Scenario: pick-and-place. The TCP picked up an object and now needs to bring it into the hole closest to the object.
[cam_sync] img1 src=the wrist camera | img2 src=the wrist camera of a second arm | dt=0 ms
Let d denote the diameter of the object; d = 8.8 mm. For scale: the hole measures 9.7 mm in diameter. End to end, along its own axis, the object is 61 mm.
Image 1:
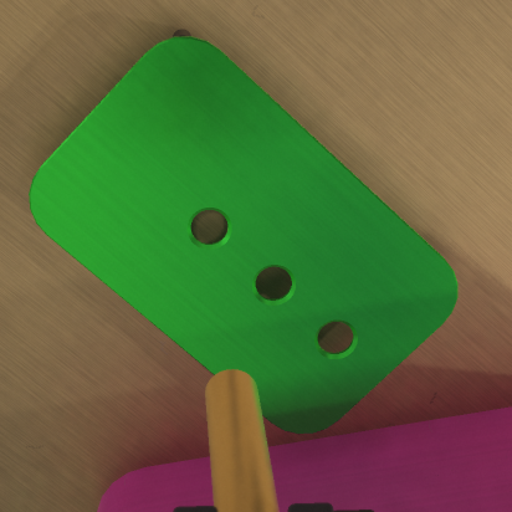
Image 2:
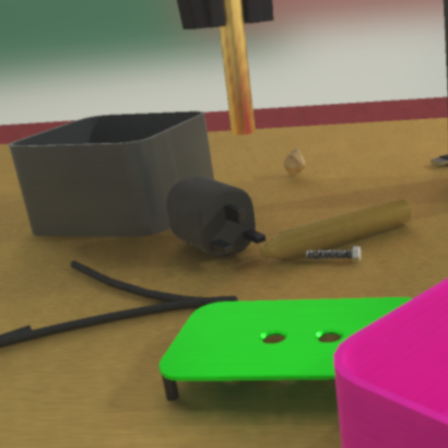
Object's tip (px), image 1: (231, 392)
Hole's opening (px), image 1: (209, 228)
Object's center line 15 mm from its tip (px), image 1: (238, 448)
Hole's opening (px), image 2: (273, 336)
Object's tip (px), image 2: (243, 132)
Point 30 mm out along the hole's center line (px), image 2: (264, 270)
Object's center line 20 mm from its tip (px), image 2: (237, 76)
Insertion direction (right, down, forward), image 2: [0.08, 0.92, 0.38]
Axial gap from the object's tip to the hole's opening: 84.7 mm
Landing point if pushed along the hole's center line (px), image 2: (270, 335)
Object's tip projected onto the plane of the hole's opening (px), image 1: (209, 220)
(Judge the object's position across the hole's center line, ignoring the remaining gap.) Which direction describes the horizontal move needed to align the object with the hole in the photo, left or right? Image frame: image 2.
Right
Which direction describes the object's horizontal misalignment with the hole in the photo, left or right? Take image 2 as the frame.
Left
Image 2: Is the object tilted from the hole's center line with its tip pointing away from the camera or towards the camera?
Away
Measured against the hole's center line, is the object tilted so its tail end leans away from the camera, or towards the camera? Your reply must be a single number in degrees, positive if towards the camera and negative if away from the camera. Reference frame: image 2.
2
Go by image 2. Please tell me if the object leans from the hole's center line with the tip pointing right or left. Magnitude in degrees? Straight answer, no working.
1° left
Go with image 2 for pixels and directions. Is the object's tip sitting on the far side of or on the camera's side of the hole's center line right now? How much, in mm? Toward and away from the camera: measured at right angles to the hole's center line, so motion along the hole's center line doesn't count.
2.0 mm to the far side
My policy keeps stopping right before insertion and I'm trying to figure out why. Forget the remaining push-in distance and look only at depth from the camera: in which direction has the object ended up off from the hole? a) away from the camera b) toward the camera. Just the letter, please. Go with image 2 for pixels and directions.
a
